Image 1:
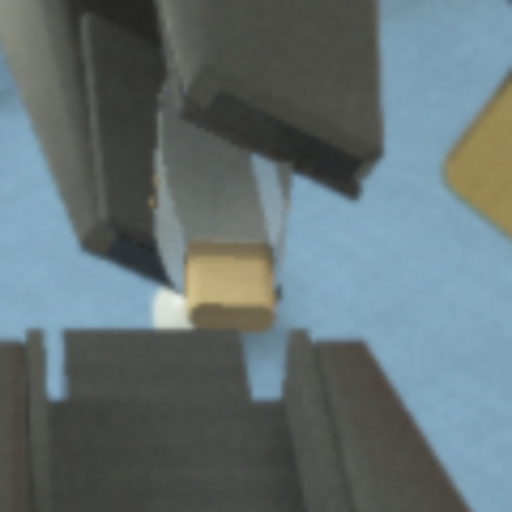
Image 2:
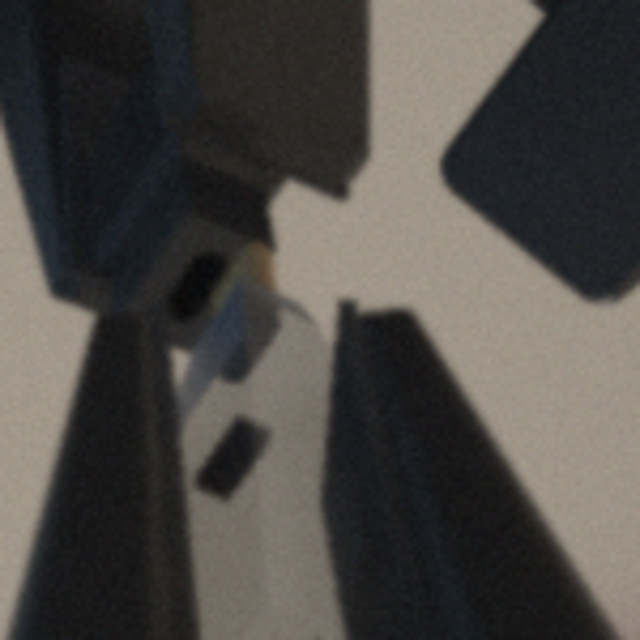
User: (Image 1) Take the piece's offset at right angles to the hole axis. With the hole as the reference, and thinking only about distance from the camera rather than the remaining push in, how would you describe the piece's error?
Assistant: Further from the camera than the target
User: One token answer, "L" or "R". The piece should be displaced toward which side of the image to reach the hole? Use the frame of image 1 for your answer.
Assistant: L
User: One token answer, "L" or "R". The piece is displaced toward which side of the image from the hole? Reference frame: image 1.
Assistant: R
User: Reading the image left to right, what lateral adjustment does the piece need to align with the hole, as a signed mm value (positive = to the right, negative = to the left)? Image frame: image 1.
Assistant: -6 mm
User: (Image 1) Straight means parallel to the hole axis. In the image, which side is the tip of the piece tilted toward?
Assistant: Left
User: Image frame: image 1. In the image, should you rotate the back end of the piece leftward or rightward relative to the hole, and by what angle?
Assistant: Leftward, 4°
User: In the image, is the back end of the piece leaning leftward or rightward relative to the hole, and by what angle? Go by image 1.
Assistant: Rightward, 4°
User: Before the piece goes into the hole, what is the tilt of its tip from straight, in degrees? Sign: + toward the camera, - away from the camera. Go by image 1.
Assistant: +7°
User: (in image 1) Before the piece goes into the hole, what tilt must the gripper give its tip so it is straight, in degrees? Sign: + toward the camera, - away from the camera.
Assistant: -7°
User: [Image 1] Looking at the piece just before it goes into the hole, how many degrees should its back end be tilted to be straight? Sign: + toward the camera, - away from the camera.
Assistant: +7°
